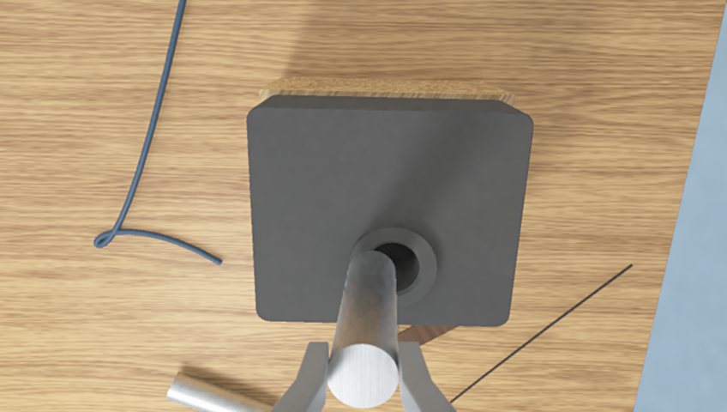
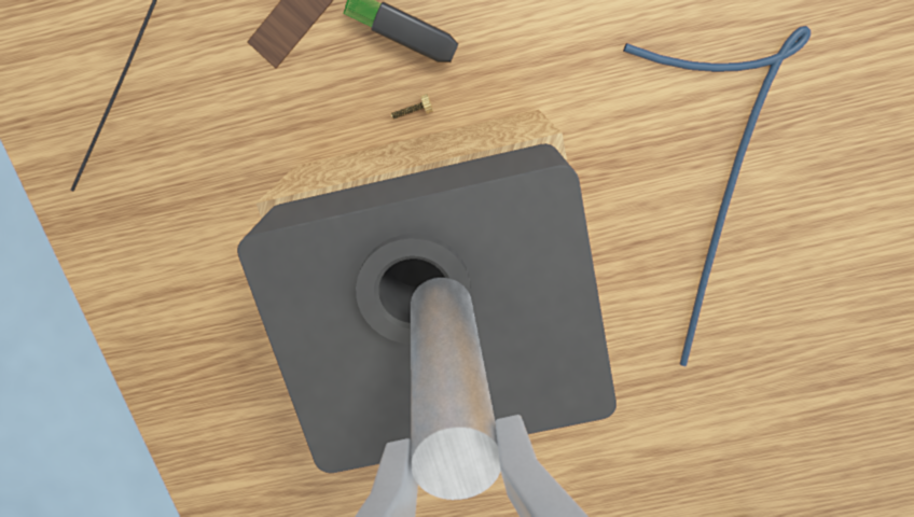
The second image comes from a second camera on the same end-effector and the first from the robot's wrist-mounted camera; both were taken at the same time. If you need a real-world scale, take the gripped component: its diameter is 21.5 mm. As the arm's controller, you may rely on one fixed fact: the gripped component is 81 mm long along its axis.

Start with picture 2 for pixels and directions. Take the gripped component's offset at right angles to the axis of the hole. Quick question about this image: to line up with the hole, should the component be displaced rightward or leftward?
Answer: It should be displaced leftward.
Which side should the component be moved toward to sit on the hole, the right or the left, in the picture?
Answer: left
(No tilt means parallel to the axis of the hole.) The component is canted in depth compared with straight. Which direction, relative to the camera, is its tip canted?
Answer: Toward the camera
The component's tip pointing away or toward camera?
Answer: toward
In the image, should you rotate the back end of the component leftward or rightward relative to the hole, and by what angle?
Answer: Leftward, 4°
